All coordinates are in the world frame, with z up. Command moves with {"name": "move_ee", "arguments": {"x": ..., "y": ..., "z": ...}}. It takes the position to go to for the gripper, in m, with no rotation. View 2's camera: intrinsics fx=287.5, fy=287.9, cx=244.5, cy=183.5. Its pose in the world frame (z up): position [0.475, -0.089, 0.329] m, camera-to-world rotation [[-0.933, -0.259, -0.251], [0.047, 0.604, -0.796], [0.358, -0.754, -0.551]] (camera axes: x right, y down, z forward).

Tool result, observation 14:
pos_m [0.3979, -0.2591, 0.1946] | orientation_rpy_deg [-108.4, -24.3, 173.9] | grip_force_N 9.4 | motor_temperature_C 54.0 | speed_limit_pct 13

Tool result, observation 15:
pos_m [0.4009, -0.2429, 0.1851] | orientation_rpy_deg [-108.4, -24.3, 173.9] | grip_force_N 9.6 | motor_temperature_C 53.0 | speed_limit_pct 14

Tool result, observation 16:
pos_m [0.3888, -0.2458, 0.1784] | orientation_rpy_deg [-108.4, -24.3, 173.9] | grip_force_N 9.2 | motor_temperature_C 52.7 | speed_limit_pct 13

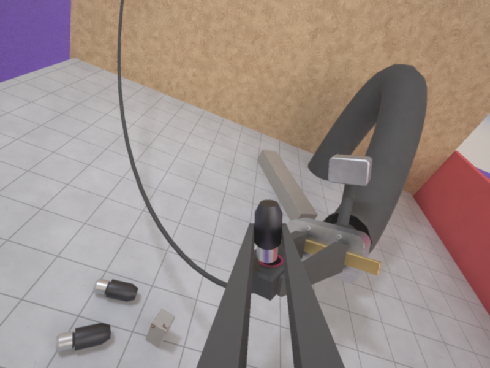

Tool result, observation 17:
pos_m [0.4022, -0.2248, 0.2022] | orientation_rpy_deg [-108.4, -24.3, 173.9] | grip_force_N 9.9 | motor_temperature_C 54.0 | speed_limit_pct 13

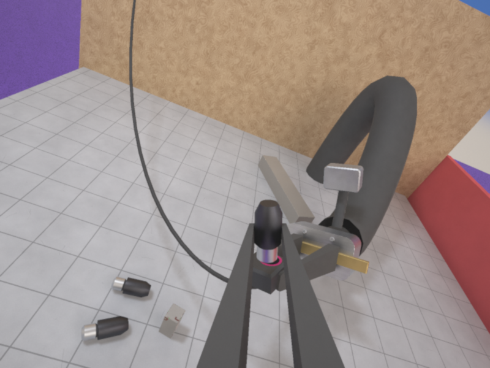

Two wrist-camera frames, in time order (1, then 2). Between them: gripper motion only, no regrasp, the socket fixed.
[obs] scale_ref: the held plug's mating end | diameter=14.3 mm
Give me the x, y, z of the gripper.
[0.4022, -0.2248, 0.2022]
